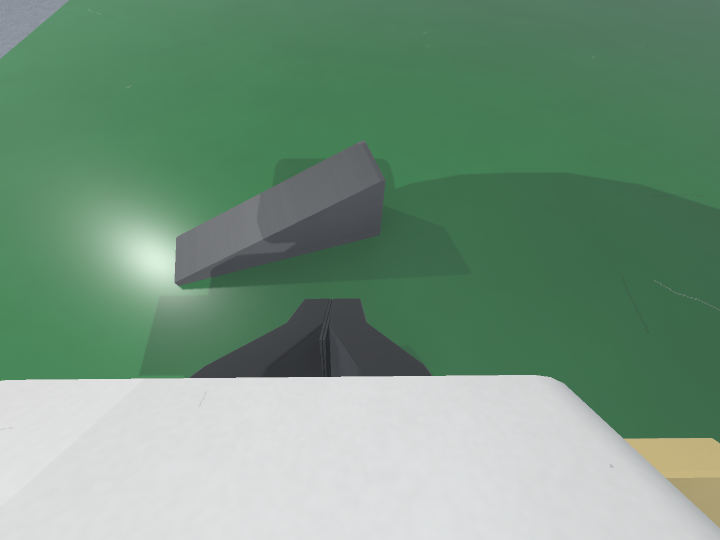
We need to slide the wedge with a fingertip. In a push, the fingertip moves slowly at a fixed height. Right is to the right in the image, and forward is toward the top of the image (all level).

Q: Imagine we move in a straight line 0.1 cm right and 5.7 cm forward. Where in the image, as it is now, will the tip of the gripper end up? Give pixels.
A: [340, 210]

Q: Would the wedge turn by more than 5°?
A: Yes
